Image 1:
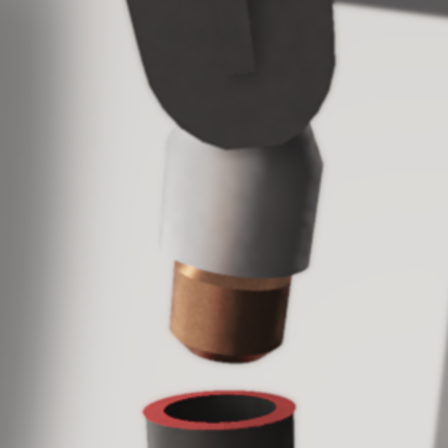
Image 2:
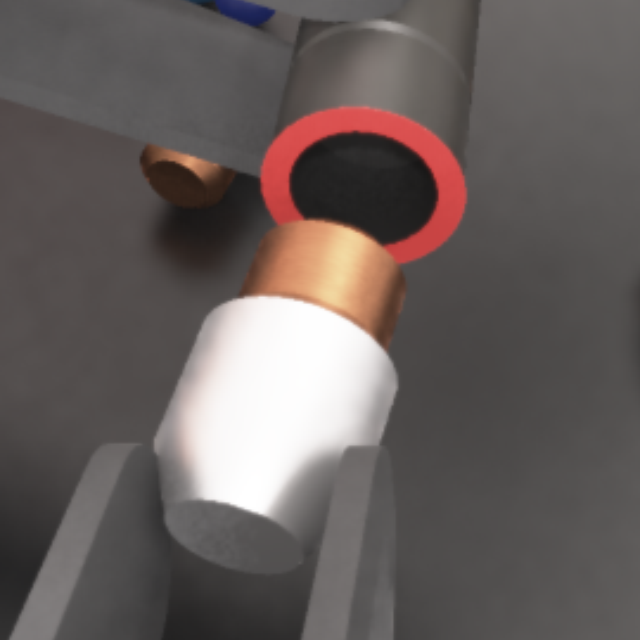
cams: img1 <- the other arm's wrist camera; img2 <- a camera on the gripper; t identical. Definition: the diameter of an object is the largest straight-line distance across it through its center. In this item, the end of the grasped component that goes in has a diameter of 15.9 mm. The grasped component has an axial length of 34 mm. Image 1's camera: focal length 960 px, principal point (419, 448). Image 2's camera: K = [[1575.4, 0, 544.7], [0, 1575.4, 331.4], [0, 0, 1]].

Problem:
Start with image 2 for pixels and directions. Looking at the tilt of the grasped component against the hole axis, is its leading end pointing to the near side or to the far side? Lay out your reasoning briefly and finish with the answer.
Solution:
If it were straight, the grasped component would be seen about 43° from end-on
It's seen about 54° from end-on
Its rear end leans 54 - 43 = 11° to the far side, so its leading end points to the near side
Answer: near side
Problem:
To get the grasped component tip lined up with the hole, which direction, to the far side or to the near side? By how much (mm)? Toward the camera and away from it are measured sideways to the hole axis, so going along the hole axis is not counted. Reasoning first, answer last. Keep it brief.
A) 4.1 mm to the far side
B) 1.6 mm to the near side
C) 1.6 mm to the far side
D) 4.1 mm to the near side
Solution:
Image 2: leading end at (338, 254), hole at (363, 190)
Image 1: leading end at (225, 348), hole at (220, 408)
Let g be the gap along the axis, d the offset away from image 2's camera, and s the offset to the right in image 2
s ≈ -1.5 mm
In image 2 it looks 7.0 mm out along the axis: 0.64 g + 0.77 d + 0.01 s = 7.0
In image 1 it looks 8.3 mm out along the axis: 0.97 g - 0.07 d + 0.25 s = 8.3
Solving: g = 9.1 mm, d = 1.6 mm
Answer: B
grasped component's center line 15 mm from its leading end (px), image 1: (236, 245)
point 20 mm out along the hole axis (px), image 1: (214, 269)
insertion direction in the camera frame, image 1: [-0.02, 0.95, 0.30]
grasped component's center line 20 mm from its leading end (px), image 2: (281, 410)
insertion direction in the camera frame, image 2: [0.02, -0.70, 0.71]
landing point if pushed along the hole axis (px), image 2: (348, 198)
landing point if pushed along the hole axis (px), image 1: (228, 411)
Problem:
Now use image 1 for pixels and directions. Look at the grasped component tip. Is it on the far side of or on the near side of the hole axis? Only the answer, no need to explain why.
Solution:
near side
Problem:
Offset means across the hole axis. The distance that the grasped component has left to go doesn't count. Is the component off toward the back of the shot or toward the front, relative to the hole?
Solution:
Toward the front
